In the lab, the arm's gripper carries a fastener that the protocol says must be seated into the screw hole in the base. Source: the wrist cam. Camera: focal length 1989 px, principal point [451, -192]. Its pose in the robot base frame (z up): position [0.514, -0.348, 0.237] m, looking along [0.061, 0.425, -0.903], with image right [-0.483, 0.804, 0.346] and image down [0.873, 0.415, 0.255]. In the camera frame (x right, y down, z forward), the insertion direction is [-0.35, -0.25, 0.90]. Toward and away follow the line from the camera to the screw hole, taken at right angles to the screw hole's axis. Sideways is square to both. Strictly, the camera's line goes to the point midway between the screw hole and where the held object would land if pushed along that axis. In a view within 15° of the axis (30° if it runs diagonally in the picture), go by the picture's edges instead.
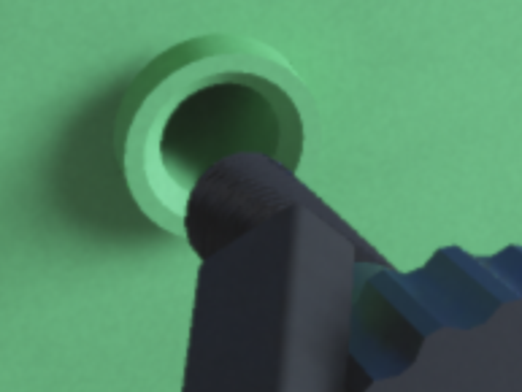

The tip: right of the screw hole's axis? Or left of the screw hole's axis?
left

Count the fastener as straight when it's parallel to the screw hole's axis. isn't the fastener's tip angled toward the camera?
no

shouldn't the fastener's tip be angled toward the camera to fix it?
yes

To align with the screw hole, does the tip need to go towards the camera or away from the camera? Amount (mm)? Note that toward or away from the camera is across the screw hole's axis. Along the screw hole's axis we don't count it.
0 mm

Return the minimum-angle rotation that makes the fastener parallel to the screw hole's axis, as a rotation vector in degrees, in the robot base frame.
[-7, 9, 0]

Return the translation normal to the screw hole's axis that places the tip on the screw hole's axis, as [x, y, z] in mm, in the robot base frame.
[-1.5, 0.6, 0.0]
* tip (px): [243, 212]
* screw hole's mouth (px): [225, 148]
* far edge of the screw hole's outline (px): [252, 194]
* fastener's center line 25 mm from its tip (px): [311, 288]
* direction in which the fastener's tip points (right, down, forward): [-0.33, -0.06, 0.94]
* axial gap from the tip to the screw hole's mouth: 12 mm
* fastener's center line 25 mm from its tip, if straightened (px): [318, 343]
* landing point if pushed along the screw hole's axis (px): [213, 159]
